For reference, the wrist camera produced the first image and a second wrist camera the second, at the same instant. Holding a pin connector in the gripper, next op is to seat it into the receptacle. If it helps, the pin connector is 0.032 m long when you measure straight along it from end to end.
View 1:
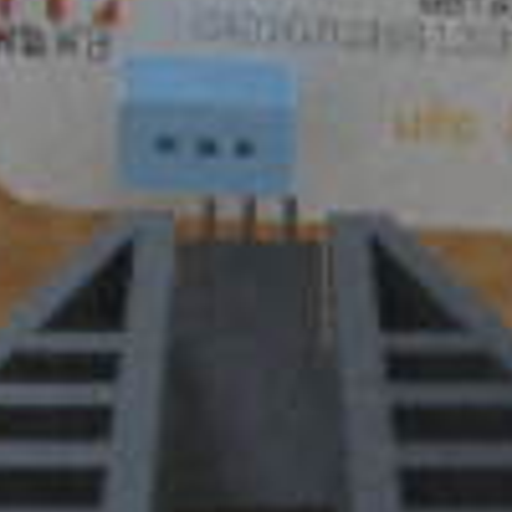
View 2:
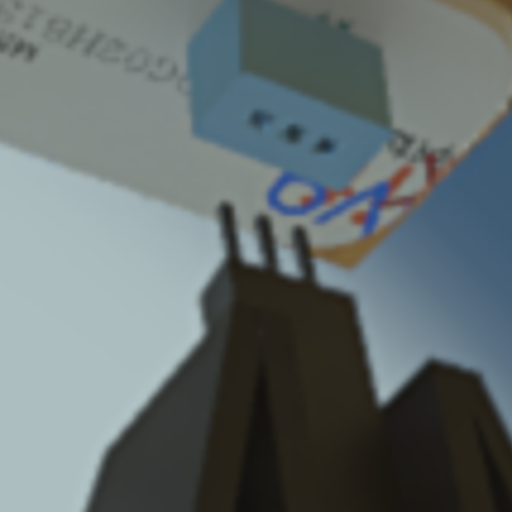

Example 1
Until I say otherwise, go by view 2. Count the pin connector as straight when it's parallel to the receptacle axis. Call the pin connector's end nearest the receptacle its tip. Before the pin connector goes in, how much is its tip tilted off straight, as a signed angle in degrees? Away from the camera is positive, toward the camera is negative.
+7.3°

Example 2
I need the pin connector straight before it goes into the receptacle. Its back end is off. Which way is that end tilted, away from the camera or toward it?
Toward the camera.

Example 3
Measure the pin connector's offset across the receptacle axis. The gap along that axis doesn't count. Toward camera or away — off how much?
2 mm toward the camera.

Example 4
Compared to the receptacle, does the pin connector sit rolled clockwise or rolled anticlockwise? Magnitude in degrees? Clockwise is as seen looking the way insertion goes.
3.5° anticlockwise
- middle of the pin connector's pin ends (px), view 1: [250, 202]
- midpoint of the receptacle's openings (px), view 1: [205, 148]
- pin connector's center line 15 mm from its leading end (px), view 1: [251, 343]
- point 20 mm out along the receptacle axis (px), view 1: [201, 287]
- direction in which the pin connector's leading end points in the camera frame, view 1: [-0.01, -0.61, 0.79]
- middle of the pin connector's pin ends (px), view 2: [261, 218]
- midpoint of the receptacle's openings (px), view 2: [293, 133]
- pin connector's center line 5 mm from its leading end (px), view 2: [272, 274]
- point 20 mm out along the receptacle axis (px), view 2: [319, 386]
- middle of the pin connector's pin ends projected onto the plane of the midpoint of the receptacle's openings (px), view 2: [252, 120]
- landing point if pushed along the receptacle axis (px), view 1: [250, 149]
